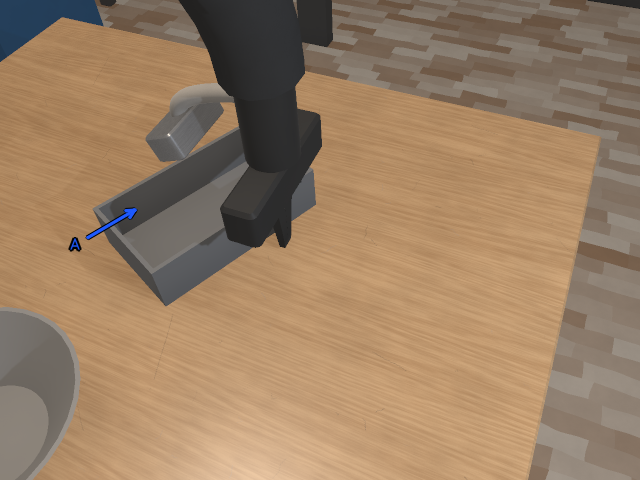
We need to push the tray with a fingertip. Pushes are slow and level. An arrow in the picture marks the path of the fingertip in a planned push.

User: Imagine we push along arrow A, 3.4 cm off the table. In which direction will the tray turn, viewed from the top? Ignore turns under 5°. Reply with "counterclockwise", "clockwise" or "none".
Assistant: clockwise
